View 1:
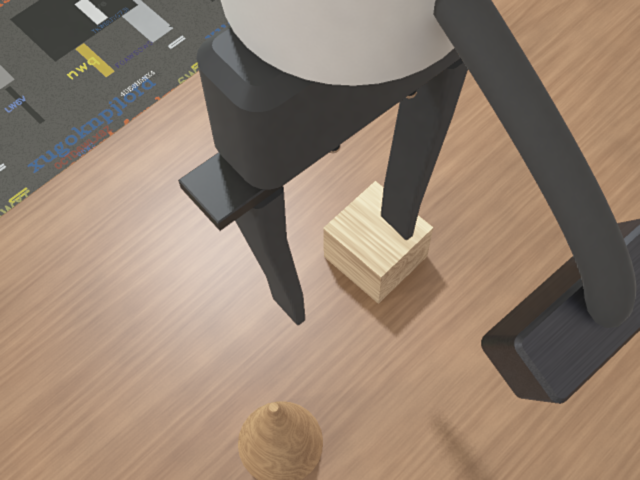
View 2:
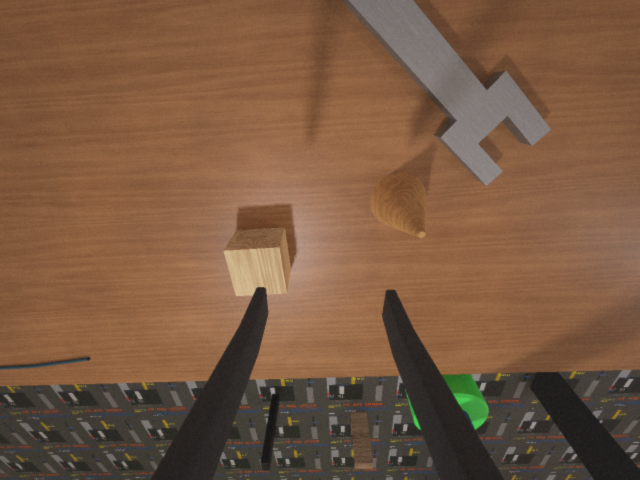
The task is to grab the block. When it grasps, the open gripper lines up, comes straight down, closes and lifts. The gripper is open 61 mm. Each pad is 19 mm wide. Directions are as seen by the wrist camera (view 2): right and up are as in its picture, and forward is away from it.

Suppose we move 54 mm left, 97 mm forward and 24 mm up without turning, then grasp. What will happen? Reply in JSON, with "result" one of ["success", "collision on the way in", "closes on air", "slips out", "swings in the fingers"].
{"result": "success"}

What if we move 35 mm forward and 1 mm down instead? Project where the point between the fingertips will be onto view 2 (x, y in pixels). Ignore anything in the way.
(324, 291)

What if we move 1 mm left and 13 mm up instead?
(324, 278)

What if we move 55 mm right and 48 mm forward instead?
(402, 287)

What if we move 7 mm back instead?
(325, 306)
